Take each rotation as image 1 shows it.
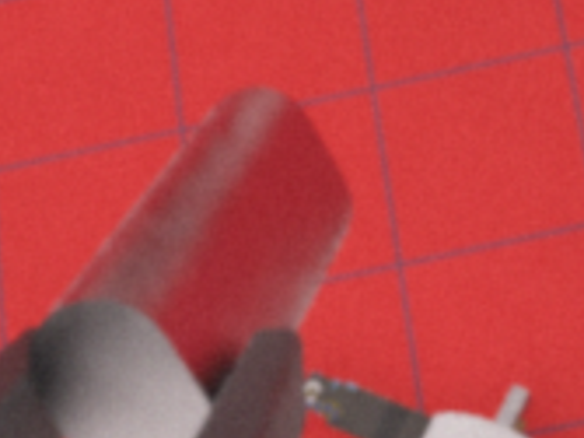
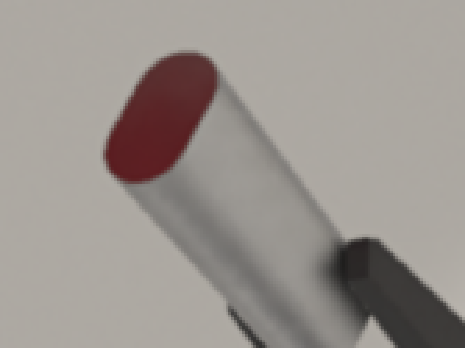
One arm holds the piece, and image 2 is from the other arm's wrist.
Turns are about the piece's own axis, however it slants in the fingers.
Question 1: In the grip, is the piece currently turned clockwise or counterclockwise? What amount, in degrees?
27.6° counterclockwise

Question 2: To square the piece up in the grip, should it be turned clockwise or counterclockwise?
clockwise
